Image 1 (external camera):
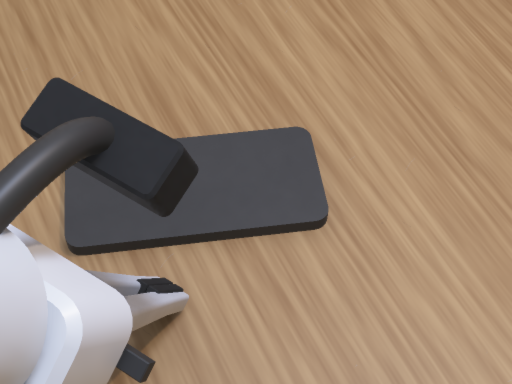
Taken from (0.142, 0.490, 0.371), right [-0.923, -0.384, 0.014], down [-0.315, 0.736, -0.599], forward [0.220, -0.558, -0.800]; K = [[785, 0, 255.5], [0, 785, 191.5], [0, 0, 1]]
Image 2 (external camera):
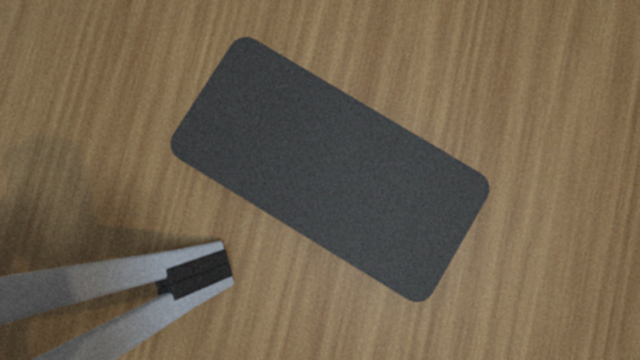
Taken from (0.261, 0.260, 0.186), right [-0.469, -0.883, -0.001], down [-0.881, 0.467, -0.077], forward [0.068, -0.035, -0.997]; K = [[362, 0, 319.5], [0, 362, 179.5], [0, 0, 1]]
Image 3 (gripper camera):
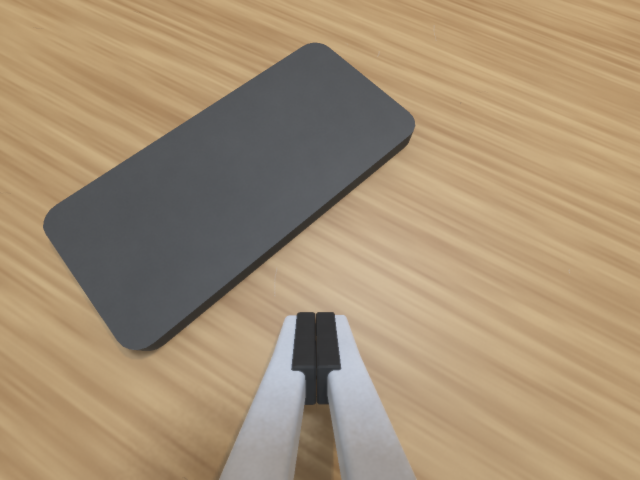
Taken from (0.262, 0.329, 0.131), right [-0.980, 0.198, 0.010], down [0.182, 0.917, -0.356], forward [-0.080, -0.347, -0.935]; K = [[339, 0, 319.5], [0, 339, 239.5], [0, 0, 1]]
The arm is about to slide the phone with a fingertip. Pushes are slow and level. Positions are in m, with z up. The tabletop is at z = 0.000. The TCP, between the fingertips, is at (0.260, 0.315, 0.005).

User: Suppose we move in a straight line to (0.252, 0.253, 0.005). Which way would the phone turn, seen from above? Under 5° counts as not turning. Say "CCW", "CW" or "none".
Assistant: CCW

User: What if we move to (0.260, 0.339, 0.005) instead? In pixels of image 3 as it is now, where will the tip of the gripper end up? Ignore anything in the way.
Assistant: (329, 398)

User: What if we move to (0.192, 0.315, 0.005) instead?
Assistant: (490, 291)
